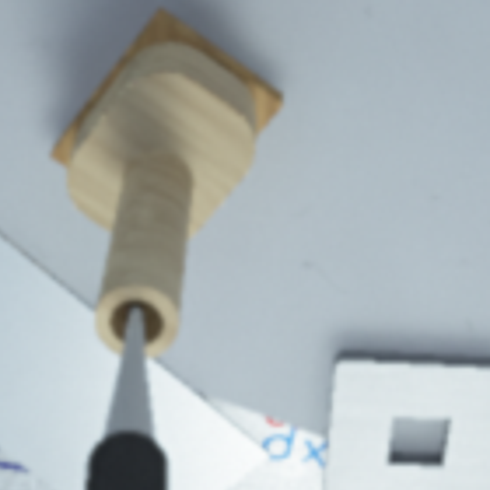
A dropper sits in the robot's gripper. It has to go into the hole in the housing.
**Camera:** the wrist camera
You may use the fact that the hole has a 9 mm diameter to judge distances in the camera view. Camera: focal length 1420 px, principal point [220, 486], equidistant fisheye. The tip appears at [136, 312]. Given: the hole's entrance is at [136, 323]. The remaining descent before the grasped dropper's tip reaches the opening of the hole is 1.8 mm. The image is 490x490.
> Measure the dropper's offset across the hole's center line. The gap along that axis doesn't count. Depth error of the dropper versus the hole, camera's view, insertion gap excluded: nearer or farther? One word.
nearer
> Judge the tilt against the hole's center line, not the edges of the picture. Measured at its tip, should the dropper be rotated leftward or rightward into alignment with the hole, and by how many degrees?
Rightward, 2°
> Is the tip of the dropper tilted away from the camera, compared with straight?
Yes
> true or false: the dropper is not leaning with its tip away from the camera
false
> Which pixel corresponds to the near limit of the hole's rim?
[140, 299]
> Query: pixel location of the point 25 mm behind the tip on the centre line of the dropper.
[132, 385]
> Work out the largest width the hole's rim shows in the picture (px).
55
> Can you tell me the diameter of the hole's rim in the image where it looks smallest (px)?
47
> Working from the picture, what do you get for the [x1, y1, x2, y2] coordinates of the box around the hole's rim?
[109, 299, 164, 347]
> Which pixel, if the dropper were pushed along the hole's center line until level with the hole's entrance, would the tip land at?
[136, 307]
